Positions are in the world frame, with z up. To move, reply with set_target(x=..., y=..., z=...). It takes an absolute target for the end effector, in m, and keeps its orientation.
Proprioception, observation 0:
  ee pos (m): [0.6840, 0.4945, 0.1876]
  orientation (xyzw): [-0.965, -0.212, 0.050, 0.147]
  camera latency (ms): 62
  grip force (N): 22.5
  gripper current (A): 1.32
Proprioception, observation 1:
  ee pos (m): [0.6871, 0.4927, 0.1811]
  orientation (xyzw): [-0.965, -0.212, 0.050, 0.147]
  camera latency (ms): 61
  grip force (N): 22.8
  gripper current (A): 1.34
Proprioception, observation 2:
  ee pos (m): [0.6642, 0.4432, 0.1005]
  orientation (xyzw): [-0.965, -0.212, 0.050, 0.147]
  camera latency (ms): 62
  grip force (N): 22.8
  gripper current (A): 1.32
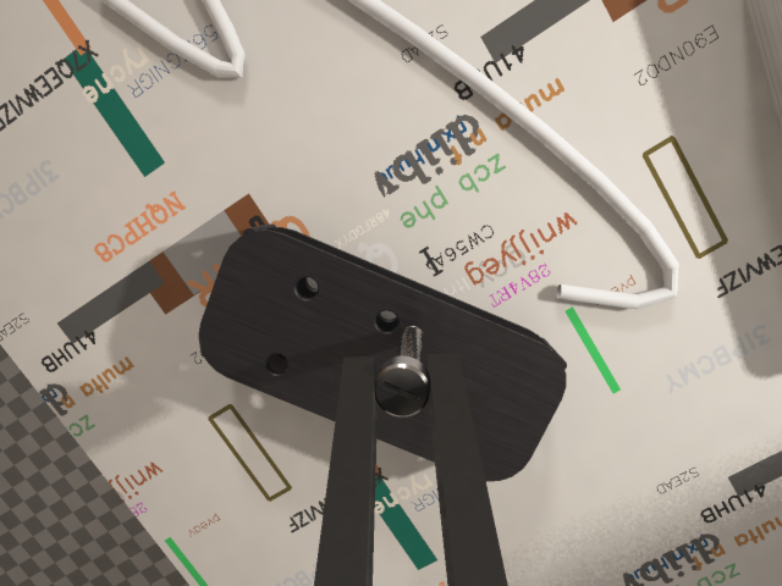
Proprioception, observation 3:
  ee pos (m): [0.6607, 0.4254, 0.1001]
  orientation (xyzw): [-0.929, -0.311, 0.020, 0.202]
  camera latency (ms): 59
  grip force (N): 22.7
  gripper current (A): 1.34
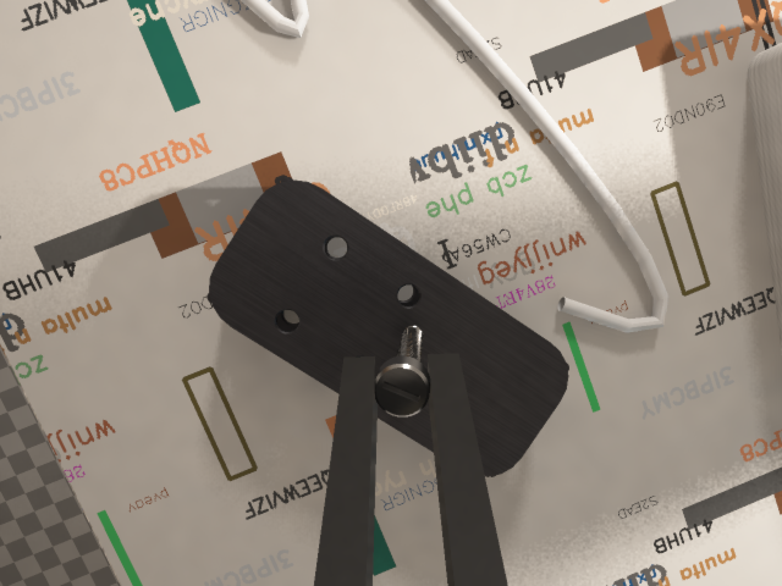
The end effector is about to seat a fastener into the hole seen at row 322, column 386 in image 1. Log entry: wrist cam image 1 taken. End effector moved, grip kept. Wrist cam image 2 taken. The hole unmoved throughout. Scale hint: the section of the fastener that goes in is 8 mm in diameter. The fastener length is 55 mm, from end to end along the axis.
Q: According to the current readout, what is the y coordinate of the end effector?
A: 0.4254 m
